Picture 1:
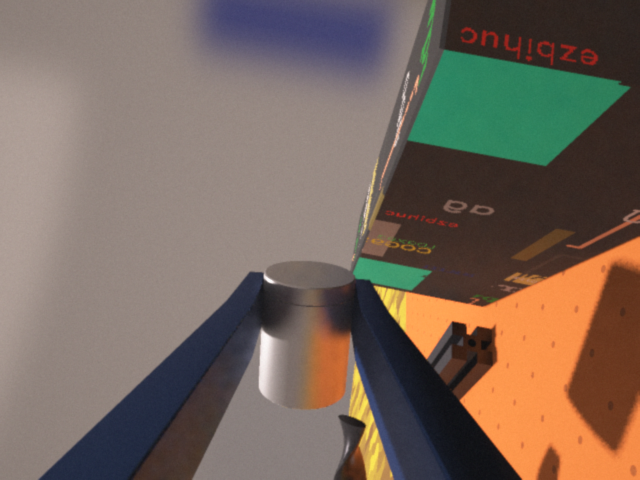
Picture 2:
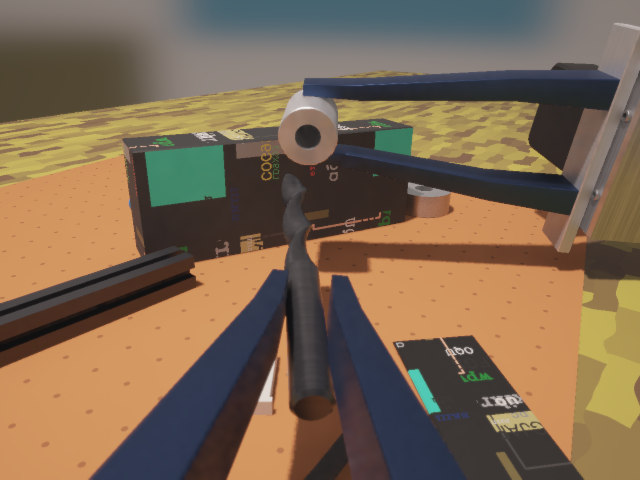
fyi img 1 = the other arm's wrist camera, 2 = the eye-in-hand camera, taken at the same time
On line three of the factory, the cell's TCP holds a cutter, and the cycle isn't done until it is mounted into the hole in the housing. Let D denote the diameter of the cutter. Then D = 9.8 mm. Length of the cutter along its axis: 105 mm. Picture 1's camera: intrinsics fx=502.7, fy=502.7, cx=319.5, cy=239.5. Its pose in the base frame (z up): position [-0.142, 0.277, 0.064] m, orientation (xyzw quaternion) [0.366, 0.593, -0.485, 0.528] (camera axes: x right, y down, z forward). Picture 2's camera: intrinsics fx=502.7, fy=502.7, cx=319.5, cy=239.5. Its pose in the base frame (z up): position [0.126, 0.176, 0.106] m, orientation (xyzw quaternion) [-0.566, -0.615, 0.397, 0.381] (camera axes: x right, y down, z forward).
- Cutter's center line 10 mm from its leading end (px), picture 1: (350, 454)
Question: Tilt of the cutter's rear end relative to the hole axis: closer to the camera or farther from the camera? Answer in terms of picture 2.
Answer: Farther
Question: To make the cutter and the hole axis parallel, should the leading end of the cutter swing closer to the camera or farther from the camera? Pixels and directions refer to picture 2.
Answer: Farther
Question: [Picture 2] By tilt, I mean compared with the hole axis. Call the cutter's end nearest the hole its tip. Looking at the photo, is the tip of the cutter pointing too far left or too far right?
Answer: It's pointing too far left.
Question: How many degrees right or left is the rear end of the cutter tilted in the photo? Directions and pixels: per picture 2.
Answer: 7° right.
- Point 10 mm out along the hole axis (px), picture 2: (306, 145)
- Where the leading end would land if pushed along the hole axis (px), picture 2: (296, 171)
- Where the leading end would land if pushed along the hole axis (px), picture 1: (355, 383)
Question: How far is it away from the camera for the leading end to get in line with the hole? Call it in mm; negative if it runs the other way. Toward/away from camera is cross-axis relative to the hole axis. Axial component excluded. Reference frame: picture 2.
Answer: -15
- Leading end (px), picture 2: (294, 183)
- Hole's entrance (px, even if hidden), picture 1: (302, 386)
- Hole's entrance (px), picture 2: (307, 137)
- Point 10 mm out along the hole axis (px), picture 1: (300, 419)
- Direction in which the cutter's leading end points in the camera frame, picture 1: [0.02, -0.99, -0.11]
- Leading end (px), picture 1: (351, 420)
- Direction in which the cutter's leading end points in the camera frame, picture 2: [-0.08, -0.54, 0.84]
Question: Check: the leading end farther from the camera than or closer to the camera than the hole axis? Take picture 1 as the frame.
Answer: Farther
